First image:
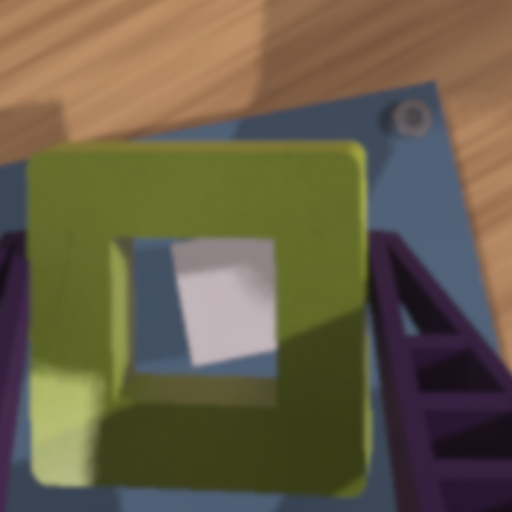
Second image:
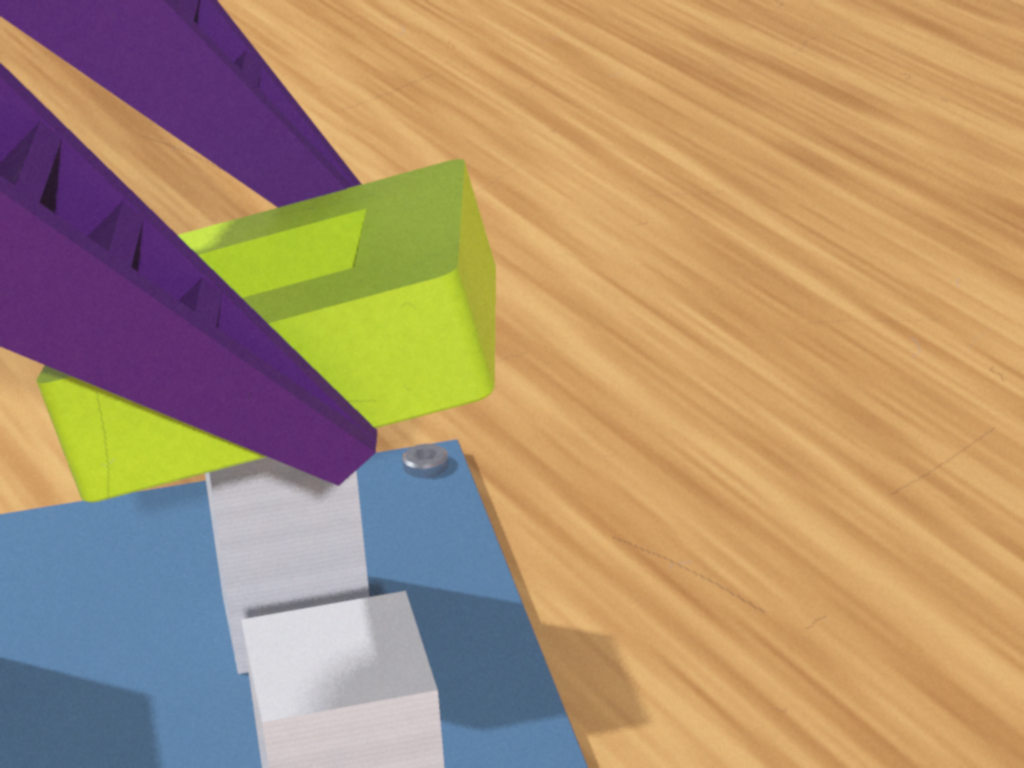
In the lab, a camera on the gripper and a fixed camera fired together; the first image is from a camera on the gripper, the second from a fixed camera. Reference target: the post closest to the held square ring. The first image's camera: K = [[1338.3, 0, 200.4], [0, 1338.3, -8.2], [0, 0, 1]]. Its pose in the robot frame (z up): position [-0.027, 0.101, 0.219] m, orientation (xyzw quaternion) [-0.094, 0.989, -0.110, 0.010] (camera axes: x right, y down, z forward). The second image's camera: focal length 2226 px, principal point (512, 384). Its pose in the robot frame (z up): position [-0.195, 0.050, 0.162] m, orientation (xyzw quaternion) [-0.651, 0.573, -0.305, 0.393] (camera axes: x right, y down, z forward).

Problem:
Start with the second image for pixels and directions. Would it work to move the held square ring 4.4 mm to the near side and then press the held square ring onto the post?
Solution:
No. Tilt the held square ring's rear end 11 degrees right and 11 degrees to the near side, pivoting on its leading end. Turn it 11 degrees counterclockwise, as seen from its rear end. Then make that move, and slide it straight on.
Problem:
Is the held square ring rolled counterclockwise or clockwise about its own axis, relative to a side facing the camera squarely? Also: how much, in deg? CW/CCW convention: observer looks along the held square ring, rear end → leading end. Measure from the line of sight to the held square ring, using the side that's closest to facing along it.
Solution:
Clockwise, 11 degrees
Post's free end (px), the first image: (241, 292)
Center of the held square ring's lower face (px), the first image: (209, 297)
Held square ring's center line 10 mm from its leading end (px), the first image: (194, 318)
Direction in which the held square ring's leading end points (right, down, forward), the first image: [0.17, 0.00, 0.99]
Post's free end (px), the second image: (336, 654)
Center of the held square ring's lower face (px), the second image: (303, 376)
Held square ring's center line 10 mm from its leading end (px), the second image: (269, 274)
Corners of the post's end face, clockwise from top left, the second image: (241, 619), (405, 590), (437, 690), (262, 722)
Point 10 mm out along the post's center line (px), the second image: (326, 567)
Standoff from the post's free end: 27.8 mm
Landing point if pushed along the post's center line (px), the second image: (332, 626)
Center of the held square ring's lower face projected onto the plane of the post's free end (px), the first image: (208, 297)
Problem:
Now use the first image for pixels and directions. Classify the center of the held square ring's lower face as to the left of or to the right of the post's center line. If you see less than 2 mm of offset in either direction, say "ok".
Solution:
Left
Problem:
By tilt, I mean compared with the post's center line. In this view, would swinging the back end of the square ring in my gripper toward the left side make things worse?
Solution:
Yes
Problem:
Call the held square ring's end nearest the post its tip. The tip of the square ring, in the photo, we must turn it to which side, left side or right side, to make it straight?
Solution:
left
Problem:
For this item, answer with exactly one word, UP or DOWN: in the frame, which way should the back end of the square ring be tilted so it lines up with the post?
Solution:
UP
